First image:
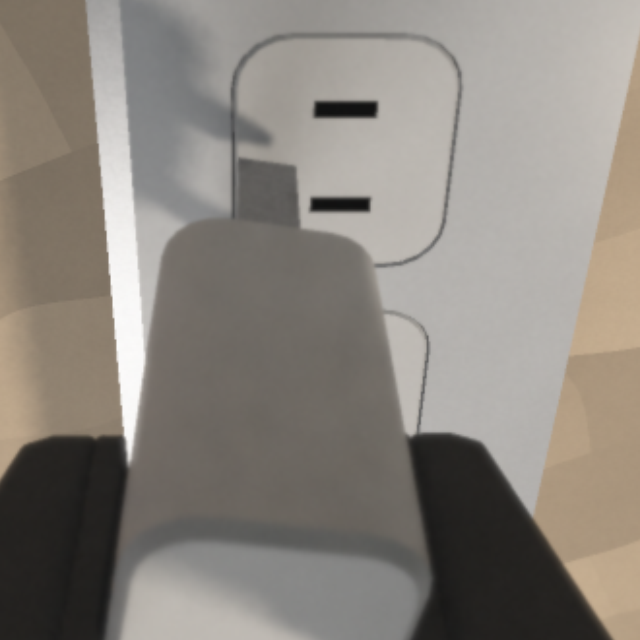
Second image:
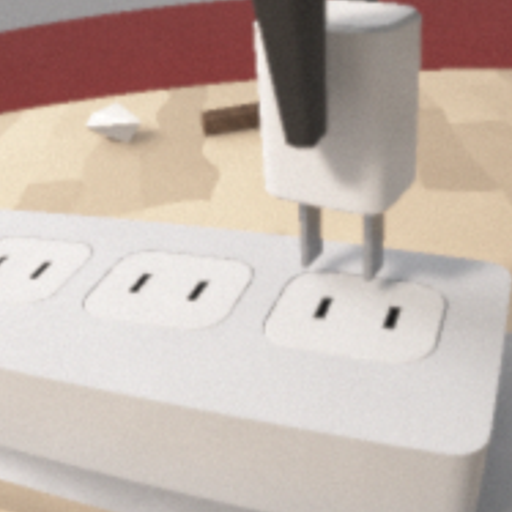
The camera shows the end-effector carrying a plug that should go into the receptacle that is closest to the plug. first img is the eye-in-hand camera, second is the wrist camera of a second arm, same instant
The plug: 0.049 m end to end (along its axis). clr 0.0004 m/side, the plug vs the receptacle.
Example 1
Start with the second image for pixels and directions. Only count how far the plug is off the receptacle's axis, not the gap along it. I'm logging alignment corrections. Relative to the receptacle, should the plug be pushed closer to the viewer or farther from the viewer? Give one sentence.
It should be pushed closer to the viewer.
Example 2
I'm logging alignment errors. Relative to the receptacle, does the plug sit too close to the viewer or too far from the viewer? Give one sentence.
It sits too far from the viewer.
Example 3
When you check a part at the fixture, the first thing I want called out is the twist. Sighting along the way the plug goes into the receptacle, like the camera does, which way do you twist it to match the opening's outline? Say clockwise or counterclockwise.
counterclockwise
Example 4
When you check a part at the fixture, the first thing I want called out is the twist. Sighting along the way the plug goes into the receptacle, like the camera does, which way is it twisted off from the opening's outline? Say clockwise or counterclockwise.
clockwise
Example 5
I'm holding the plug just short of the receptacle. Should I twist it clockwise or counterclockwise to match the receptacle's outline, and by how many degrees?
Counterclockwise, 10 degrees.
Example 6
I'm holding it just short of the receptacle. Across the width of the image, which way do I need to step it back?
To the right.
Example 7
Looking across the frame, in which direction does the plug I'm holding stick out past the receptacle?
To the left.
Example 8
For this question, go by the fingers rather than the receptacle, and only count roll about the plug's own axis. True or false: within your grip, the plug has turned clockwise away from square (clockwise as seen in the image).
True
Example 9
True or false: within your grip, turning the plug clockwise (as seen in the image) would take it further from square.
True
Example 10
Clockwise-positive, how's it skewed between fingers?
+10°
